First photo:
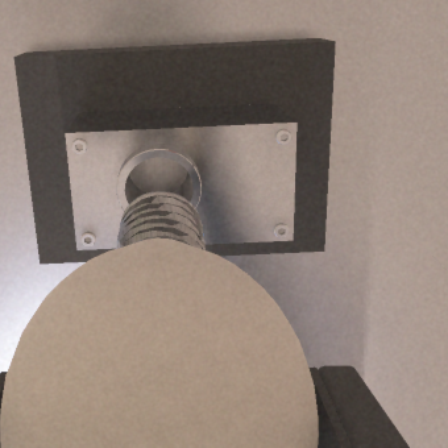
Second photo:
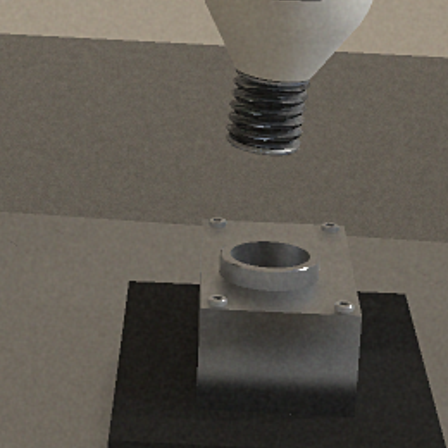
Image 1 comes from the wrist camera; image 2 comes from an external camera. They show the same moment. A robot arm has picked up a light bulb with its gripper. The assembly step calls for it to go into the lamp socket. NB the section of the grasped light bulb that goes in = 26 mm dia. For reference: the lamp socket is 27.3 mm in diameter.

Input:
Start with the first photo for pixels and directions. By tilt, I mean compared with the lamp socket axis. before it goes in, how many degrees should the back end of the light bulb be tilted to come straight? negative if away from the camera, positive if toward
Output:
+5.3°
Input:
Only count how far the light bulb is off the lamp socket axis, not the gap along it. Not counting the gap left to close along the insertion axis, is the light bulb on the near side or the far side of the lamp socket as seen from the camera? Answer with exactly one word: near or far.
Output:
near
